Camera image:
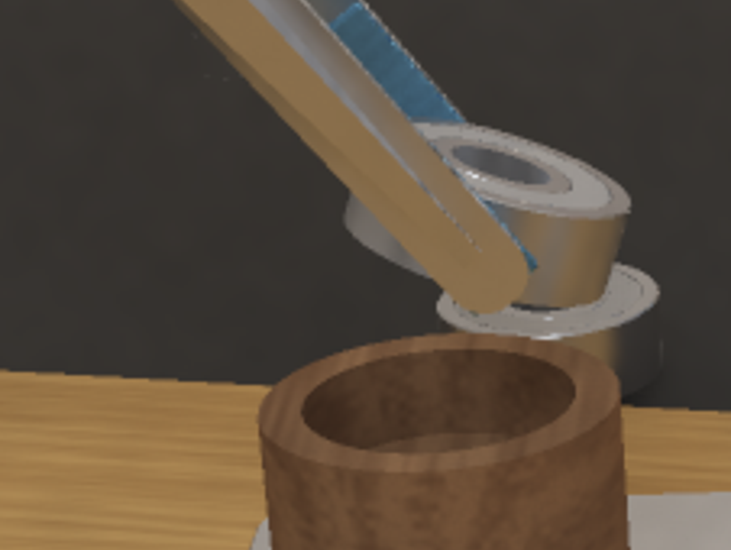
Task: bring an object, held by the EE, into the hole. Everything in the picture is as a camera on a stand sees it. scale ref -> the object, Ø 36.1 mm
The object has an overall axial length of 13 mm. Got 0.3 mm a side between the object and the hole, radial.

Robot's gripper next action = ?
Swing the object's top 20° to the left and 3° toward the viewer, pivoting on its leading end. Shift the object 6 mm to the left and 6 mm toward the viewer. Then push it straight in.
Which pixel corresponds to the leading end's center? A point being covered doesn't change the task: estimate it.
(474, 253)
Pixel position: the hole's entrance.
(438, 399)
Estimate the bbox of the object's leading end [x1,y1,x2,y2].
[344, 202, 604, 306]
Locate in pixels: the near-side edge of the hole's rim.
(441, 452)
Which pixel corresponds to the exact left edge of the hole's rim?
(301, 410)
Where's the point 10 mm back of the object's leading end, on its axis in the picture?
(495, 183)
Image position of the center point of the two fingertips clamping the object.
(484, 232)
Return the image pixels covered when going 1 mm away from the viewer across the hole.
2.8
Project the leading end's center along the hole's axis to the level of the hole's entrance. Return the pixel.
(484, 378)
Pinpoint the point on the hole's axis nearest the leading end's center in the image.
(427, 273)
